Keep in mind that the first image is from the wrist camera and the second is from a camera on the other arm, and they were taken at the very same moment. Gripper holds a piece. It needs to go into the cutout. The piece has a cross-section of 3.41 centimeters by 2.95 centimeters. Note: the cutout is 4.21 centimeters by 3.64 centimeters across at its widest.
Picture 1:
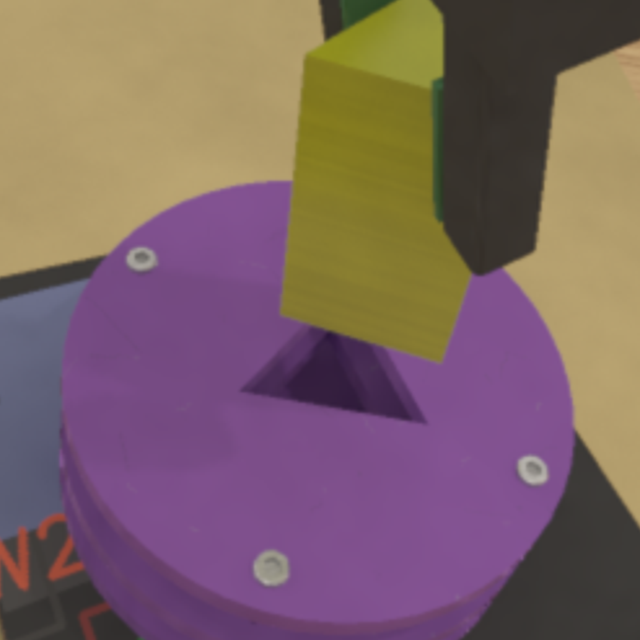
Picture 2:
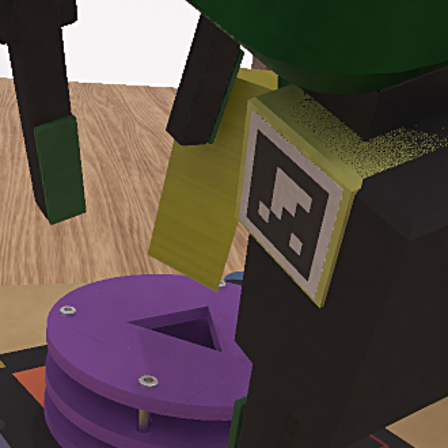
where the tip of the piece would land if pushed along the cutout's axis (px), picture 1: (348, 368)
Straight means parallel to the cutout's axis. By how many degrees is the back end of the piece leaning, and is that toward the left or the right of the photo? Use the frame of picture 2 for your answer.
6.8°, toward the right.
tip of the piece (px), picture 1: (372, 300)
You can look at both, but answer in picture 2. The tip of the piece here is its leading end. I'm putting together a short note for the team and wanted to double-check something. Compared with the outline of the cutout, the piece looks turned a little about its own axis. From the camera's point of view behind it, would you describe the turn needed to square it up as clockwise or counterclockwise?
Counterclockwise
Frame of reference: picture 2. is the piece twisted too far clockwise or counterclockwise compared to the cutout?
clockwise
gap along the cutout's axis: 25.1 mm
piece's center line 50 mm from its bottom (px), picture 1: (407, 142)
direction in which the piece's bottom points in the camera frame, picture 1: [-0.11, 0.64, 0.76]
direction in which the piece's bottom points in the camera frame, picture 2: [-0.17, 0.82, 0.55]
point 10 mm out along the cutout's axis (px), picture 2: (188, 303)
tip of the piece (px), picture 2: (195, 266)
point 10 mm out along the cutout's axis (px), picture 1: (348, 336)
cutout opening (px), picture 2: (185, 325)
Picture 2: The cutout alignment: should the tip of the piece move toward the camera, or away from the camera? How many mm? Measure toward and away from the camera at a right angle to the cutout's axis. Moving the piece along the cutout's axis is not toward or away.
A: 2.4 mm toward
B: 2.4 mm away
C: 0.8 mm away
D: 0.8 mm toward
A
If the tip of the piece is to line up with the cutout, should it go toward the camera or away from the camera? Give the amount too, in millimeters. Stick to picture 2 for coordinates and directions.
toward, 2.4 mm
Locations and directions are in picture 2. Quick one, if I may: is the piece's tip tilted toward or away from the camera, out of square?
Away
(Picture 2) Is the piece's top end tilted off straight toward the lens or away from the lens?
Toward the lens, 4.4 degrees.
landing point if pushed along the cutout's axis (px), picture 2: (187, 323)
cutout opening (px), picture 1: (339, 362)
